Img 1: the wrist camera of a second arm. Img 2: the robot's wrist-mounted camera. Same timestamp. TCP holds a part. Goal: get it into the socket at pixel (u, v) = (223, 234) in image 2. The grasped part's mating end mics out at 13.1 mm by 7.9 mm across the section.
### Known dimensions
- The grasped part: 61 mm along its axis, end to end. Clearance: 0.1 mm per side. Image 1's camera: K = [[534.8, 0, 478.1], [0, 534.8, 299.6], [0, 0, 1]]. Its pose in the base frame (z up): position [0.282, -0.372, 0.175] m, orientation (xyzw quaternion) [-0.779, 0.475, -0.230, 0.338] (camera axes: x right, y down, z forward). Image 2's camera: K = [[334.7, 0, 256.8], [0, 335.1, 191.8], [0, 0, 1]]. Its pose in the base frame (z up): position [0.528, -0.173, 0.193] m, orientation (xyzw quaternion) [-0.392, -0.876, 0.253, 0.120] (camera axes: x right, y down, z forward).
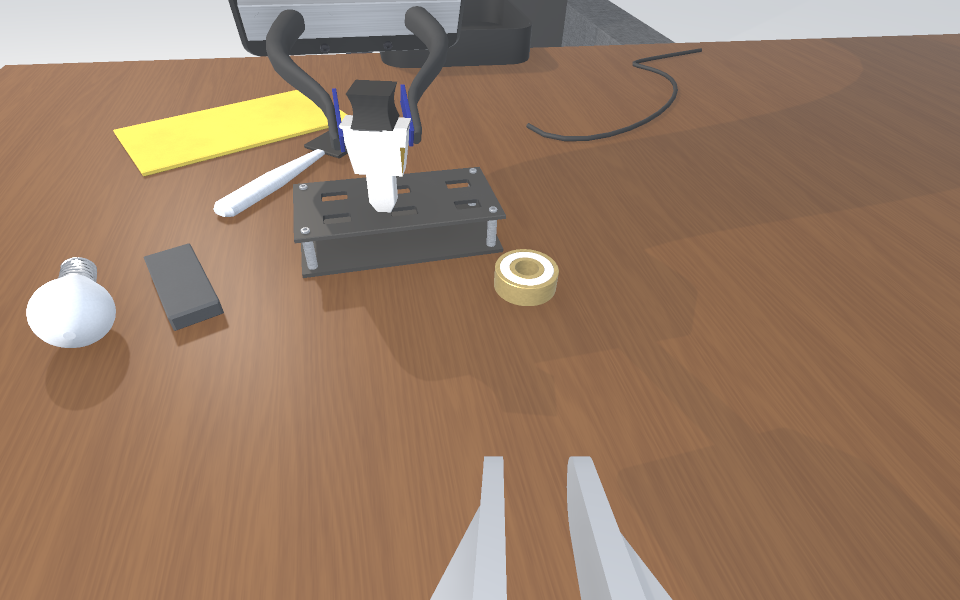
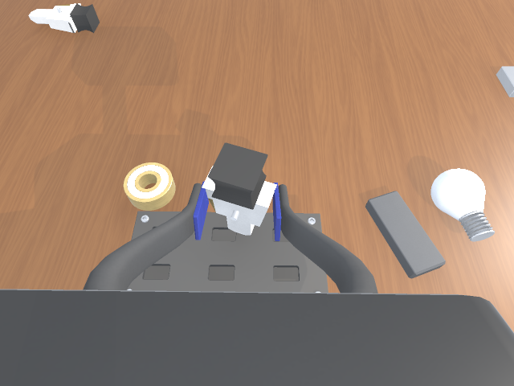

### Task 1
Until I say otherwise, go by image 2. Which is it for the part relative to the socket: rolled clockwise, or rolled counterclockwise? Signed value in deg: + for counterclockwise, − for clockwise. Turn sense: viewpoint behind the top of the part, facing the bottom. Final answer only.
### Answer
-18
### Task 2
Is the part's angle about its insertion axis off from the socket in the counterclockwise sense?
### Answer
No.
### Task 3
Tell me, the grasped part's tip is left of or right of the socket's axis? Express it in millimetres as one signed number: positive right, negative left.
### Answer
10.0
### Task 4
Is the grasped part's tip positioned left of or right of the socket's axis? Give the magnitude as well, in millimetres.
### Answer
right, 10.0 mm
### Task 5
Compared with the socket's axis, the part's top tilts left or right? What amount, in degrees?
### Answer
0°
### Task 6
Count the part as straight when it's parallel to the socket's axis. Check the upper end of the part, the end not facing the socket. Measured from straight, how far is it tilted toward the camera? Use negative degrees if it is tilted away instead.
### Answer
2°
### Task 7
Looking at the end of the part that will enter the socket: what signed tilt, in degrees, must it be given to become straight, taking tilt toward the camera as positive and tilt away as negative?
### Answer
2°
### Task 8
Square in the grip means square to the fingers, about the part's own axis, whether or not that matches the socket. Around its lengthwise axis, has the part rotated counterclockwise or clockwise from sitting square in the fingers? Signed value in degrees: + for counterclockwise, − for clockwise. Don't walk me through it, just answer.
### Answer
-18
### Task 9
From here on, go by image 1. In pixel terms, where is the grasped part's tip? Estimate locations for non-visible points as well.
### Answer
[384, 209]
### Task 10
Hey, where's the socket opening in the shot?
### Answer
[404, 211]
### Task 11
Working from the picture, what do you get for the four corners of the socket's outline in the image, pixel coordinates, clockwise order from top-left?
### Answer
[390, 208], [415, 205], [418, 213], [392, 216]
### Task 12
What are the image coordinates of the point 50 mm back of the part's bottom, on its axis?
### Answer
[374, 112]
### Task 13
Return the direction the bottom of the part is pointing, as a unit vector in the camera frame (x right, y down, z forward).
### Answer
[-0.02, 0.76, 0.65]
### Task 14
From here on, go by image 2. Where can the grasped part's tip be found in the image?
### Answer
[241, 230]
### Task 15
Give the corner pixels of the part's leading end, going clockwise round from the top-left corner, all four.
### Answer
[237, 224], [249, 228], [246, 235], [234, 231]
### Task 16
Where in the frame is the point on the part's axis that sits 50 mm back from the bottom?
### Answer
[239, 180]
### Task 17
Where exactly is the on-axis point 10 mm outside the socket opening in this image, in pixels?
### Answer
[222, 226]
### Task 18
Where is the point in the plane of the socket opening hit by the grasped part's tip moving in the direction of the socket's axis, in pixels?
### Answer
[241, 232]
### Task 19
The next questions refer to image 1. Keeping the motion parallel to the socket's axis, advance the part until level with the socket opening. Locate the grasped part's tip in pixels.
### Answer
[385, 214]
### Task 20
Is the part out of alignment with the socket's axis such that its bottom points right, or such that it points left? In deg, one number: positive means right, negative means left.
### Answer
1
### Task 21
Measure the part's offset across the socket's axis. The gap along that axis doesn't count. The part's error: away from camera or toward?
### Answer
Toward the camera.
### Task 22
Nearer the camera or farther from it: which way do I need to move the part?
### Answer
Farther from it.
